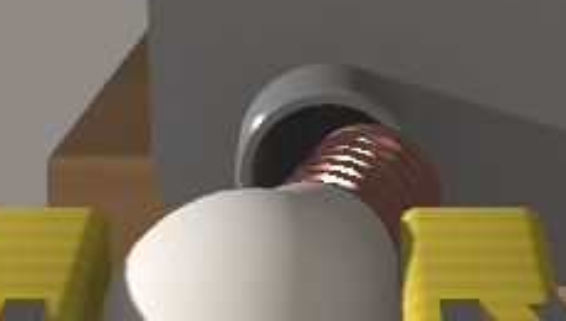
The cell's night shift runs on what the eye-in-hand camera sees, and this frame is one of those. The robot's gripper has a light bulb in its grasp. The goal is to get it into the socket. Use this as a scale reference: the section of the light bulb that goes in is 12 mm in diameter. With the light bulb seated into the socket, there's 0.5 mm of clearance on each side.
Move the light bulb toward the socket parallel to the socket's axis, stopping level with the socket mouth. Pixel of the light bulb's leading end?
[376, 177]
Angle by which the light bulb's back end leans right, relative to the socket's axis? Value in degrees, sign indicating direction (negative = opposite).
-20
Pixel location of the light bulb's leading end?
[376, 189]
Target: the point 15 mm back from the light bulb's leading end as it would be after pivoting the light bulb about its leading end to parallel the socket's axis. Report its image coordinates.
[379, 288]
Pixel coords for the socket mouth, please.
[328, 176]
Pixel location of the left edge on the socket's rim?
[250, 176]
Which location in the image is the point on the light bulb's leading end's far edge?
[375, 254]
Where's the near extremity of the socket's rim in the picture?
[328, 104]
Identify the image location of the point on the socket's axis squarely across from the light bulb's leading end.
[327, 188]
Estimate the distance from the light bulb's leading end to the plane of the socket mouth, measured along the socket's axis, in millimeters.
2.1
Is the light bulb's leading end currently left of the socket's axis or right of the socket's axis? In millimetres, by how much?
4.0 mm right
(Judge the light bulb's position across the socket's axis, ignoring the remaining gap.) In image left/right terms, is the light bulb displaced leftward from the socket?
No
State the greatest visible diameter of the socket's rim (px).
155
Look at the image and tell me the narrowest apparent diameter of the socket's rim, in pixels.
143
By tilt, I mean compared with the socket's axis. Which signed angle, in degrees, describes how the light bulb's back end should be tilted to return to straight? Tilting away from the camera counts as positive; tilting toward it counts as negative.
+2°
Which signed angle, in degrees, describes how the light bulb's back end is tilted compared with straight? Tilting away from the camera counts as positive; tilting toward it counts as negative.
-2°
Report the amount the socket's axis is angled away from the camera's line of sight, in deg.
27
